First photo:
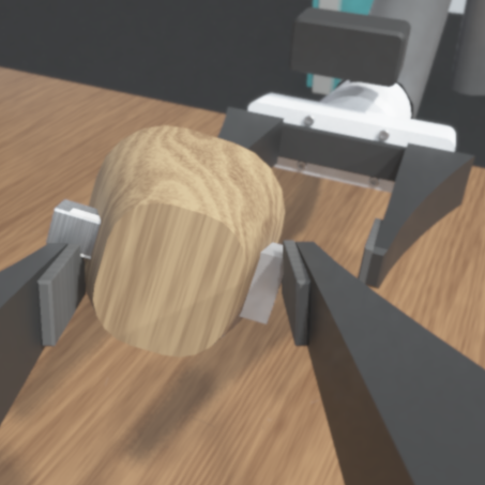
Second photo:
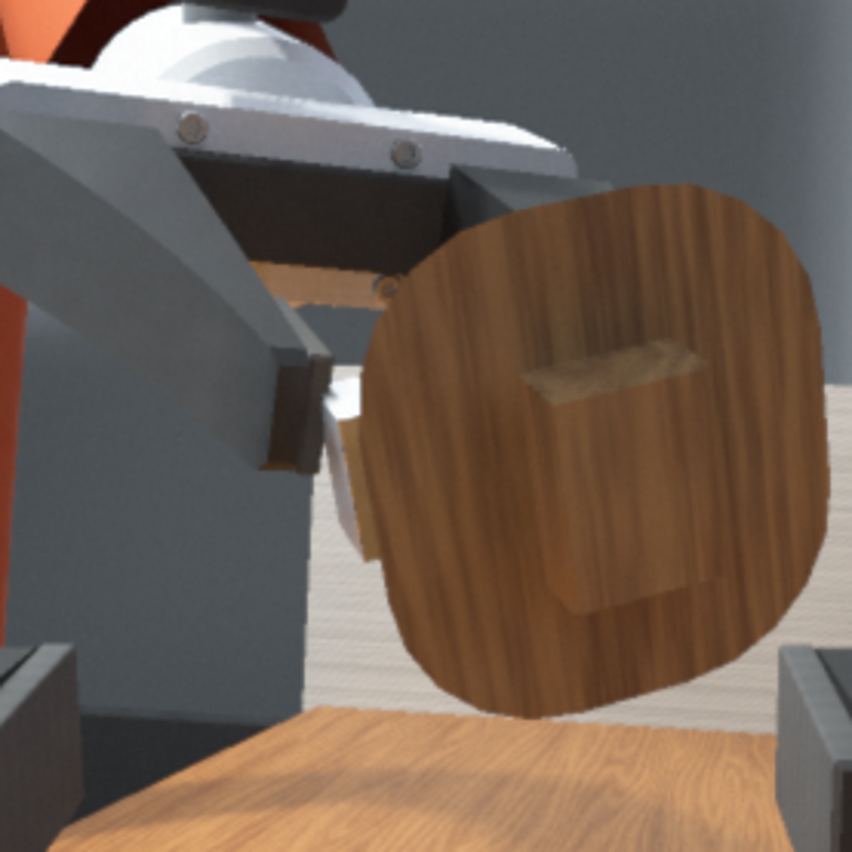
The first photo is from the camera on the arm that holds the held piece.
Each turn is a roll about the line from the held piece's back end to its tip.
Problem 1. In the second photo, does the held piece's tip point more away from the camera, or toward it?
toward

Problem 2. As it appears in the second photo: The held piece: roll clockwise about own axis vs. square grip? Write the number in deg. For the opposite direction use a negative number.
-17
